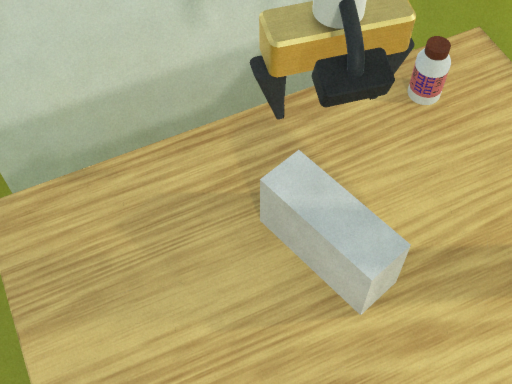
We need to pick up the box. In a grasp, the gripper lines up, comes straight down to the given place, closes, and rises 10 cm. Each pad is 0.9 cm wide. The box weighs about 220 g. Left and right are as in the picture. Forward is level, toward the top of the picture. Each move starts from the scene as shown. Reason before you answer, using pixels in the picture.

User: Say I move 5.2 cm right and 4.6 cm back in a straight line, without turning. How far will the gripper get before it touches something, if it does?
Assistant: Path of the gripper's tip: (326, 106) to (380, 141)
Height above the table: 15.4 cm to 15.4 cm
Nothing is in the way.
Answer: All the way

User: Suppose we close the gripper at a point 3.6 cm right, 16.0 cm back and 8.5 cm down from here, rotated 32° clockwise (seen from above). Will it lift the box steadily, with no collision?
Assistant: Open fingertips: (318, 269) and (409, 293)
Their height above the table: 6.8 cm
Way in: clear.
The fingers overlap it by 2.1 cm from their tips.
They meet a corner or a slope.
That's too steep for friction to hold.
Answer: No
